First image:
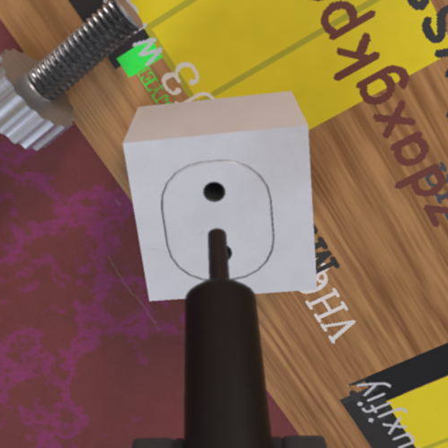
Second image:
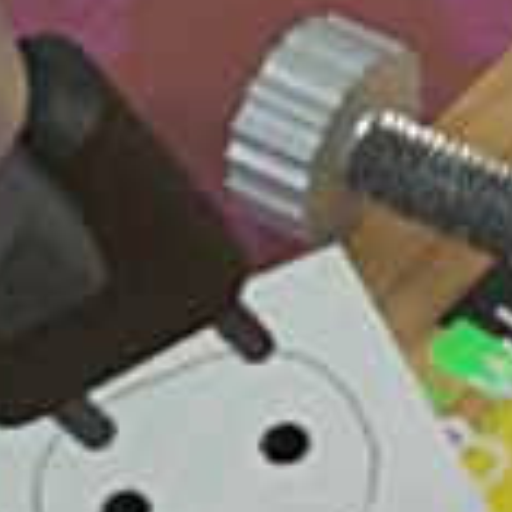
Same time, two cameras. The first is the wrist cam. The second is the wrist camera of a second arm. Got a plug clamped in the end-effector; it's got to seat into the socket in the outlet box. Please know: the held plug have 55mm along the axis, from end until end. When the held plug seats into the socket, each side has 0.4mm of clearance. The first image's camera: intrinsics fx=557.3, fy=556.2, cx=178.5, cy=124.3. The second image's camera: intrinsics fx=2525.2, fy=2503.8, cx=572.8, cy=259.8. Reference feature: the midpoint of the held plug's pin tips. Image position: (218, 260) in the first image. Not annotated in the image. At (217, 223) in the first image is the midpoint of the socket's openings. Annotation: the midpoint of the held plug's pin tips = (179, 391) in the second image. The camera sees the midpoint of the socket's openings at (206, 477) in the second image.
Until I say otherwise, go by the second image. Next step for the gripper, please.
Swing the plug's rear end 17° to the right and 3° away from the viewer, pivoting on its tip. Turn it 4° anticlockwise, as seen from its rear end. Then guide it straight in.
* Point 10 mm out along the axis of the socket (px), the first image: (218, 242)
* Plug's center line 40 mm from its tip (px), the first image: (226, 428)
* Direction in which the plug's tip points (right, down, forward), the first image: [0.02, -0.59, 0.81]
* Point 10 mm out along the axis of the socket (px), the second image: (193, 429)
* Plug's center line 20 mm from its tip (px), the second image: (96, 311)
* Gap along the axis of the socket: 1.77 cm
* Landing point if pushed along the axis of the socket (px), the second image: (202, 477)
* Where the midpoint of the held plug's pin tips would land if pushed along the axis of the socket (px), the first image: (217, 224)
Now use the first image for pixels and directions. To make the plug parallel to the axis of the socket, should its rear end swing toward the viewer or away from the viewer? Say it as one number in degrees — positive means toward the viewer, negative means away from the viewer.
17
